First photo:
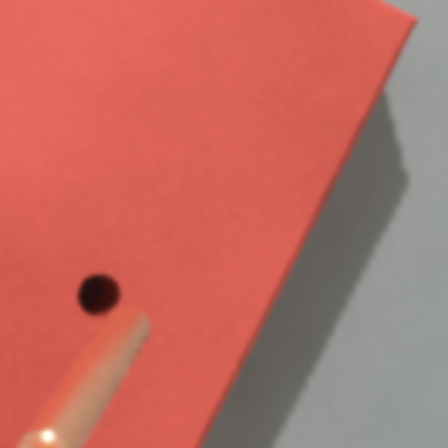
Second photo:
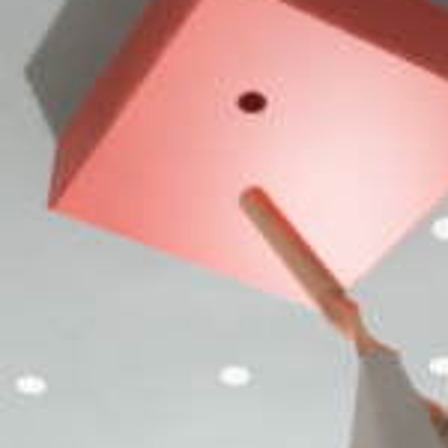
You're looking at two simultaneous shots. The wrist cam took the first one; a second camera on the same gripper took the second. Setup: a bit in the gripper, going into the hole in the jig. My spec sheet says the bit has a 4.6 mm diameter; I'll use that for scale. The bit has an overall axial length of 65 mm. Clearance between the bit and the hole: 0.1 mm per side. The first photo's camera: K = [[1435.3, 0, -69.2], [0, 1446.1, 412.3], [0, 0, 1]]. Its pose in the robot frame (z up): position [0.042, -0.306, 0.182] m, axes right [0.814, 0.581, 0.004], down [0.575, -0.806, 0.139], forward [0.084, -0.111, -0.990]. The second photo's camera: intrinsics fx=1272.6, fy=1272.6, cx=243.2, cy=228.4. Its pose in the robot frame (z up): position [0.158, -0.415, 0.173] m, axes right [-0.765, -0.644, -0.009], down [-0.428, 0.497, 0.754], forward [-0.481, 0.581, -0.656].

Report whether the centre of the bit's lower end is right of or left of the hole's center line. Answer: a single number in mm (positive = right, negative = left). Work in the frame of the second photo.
-0.1

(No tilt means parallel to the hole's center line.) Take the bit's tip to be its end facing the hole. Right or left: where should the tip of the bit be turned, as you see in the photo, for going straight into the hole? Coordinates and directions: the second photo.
right

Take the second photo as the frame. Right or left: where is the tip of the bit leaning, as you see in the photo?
left

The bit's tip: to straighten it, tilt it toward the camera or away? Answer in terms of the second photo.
Toward, by 17°.

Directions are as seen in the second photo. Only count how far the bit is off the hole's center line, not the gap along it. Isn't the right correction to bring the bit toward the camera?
No
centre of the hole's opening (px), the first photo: (99, 296)
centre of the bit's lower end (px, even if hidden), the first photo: (128, 325)
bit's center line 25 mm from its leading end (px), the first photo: (57, 436)
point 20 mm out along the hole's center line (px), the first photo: (123, 308)
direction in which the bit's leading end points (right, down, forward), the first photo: [0.36, -0.42, 0.84]
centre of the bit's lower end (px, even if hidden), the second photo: (250, 197)
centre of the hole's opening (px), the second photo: (252, 102)
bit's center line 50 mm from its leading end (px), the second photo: (404, 390)
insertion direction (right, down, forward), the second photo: [0.01, -0.75, 0.66]
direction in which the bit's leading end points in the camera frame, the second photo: [-0.37, -0.49, 0.79]
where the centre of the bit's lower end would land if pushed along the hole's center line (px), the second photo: (251, 96)
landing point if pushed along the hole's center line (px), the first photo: (100, 309)

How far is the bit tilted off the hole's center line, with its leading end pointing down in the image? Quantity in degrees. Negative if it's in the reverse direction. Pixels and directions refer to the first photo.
-17
